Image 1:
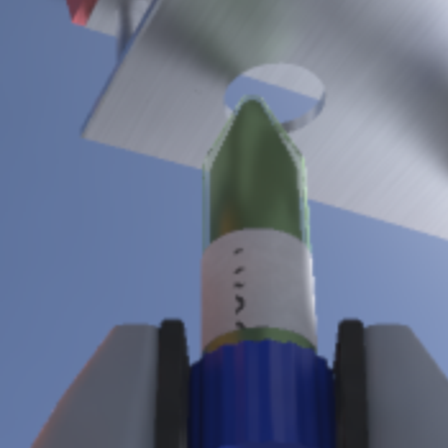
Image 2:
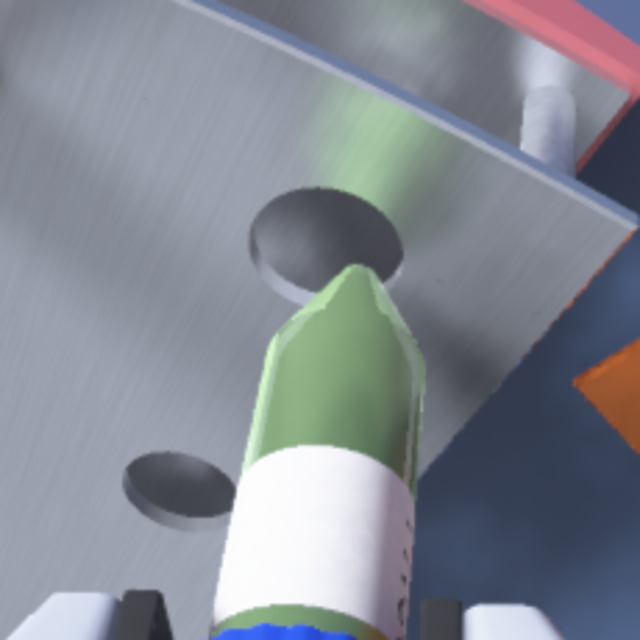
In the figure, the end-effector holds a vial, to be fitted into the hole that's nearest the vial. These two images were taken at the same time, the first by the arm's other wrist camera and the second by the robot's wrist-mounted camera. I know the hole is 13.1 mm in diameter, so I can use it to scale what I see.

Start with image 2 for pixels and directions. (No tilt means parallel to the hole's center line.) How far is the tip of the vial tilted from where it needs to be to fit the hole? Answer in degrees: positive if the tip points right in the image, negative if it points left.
-3°
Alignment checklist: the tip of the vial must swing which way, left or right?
right
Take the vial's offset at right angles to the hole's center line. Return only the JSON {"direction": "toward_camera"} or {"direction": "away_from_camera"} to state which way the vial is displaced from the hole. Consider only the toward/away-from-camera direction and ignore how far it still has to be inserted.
{"direction": "away_from_camera"}
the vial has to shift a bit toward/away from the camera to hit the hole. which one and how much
toward, 0.7 mm
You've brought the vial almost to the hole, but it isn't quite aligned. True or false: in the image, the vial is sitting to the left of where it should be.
False
